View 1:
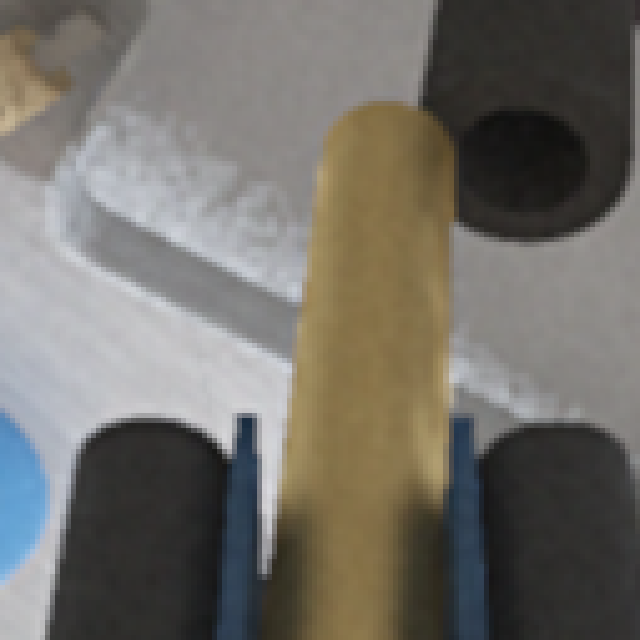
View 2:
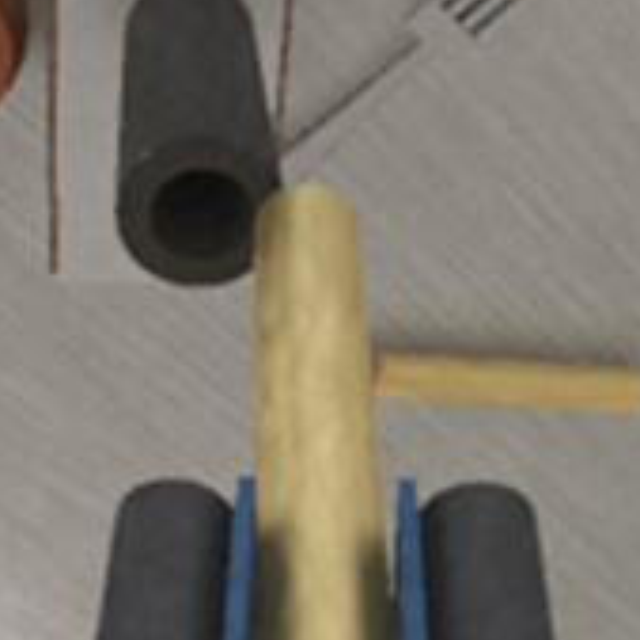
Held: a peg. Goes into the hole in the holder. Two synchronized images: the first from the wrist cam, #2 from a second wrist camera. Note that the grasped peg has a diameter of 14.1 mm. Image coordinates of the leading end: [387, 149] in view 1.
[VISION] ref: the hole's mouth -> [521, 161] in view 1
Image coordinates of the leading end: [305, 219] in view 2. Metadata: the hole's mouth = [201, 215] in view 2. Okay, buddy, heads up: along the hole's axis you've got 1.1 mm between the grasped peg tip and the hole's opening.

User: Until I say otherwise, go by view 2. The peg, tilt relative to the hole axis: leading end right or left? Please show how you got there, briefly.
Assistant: Leading end at [305, 219]
50 mm back along its center line: [317, 488]
If it were straight, that would be at [353, 443]
The difference has a component of 40.5 px left
At about 9.17 px/mm, that's 40.5 / 9.17 = 4.4 mm
Its tail end leans asin(4.4 / 50) = 5° that way, so its leading end points right
So: Right
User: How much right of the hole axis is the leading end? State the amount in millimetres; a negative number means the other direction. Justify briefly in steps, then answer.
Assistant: Leading end at [305, 219], hole at [201, 215]
Gap along the axis ≈ 1.1 mm
Pushed straight in, it lands at [305, 215]
Its miss has a component of 102.9 px right
Scale that way ≈ 7.23 px/mm
Offset = 102.9 / 7.23 = 14.2 mm
So: 14.2
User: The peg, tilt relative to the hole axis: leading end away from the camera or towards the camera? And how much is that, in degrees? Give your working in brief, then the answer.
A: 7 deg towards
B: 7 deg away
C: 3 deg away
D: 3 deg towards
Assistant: Leading end at [305, 219]
50 mm back along its center line: [317, 488]
If it were straight, that would be at [353, 443]
The difference has a component of 42.5 px away from the camera
At about 7.09 px/mm, that's 42.5 / 7.09 = 6.0 mm
Its tail end leans asin(6.0 / 50) = 7° that way, so its leading end points towards the camera
So: A
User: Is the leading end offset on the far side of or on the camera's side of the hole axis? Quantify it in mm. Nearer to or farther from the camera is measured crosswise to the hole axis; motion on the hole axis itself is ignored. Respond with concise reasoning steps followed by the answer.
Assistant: View 2: leading end at [305, 219], hole at [201, 215]
View 1: leading end at [387, 149], hole at [521, 161]
Let g be the gap along the axis, d the offset away from view 2's camera, and s the offset to the right in view 2
s ≈ 14.2 mm
In view 2 it looks 1.5 mm out along the axis: 0.48 g + 0.88 d - 0.07 s = 1.5
In view 1 it looks 0.1 mm out along the axis: 0.62 g - 0.78 d + 0.09 s = 0.1
Solving: g = 1.0 mm, d = 2.3 mm
So: Far side, 2.3 mm
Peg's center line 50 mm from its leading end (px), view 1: [365, 453]
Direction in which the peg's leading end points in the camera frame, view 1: [0.03, -0.57, 0.82]
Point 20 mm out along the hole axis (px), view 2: [206, 291]
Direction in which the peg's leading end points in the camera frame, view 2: [-0.05, -0.68, 0.73]
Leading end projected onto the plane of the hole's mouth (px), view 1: [388, 143]
